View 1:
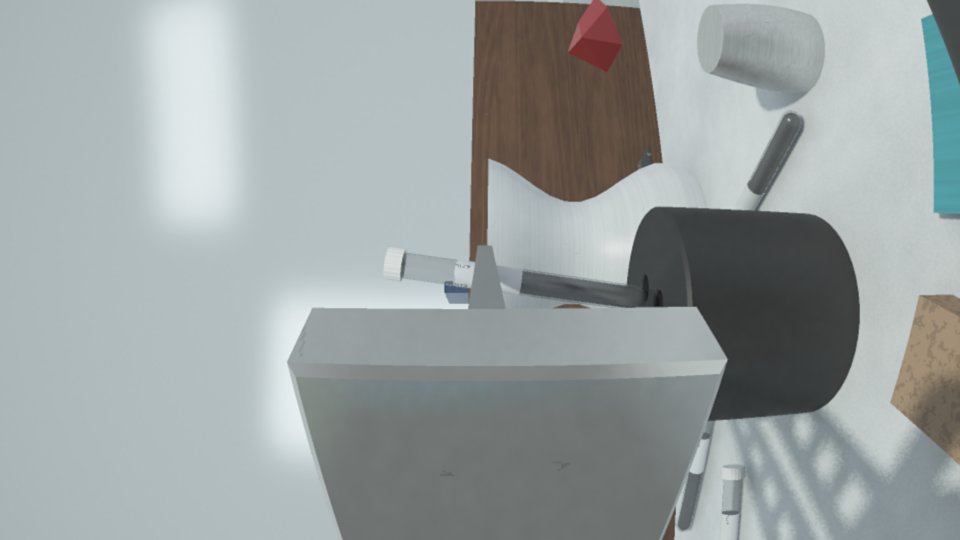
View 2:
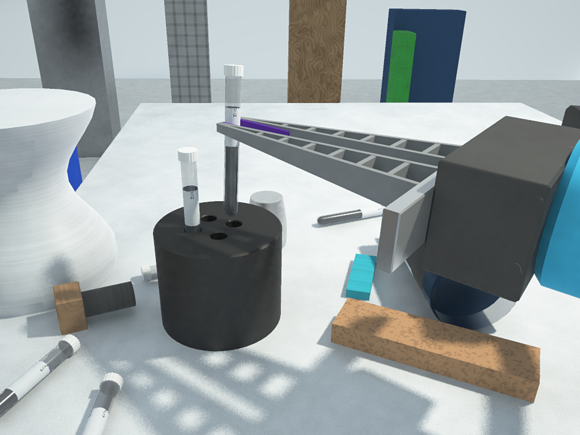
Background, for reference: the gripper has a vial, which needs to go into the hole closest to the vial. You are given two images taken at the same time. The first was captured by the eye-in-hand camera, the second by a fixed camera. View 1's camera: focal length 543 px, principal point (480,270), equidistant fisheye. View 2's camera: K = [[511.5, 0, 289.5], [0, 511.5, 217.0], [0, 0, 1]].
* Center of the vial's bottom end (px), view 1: (645,299)
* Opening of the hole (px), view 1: (658,304)
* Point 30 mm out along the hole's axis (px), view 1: (564,303)
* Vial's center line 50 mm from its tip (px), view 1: (489,277)
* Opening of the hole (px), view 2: (233,223)
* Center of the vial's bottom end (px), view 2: (230,216)
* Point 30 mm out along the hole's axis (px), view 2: (232,173)
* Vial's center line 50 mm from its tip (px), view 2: (232,127)
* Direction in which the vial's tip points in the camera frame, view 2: [-0.06, 0.95, 0.31]
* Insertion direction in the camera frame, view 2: [-0.02, 0.90, 0.43]
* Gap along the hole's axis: 4 mm
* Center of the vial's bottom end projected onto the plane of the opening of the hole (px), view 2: (230,222)
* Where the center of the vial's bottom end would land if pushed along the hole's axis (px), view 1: (656,299)

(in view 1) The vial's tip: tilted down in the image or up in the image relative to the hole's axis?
Down

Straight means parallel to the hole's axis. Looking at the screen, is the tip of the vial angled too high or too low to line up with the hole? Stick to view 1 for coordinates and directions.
Too low

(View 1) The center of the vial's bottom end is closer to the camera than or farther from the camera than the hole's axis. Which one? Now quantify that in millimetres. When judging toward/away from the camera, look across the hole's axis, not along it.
Farther, 2 mm

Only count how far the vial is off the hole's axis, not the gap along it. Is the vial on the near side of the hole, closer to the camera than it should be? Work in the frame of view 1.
No

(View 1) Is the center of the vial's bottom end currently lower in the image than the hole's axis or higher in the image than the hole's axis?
Higher

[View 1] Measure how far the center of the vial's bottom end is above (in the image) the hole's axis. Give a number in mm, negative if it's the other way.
1

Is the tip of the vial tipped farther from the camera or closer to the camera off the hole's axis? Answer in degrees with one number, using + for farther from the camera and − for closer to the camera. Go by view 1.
1

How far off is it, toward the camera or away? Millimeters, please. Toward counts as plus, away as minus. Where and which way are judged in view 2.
-2 mm

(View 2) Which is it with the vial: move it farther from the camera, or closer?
Move it closer to the camera, 2 mm.
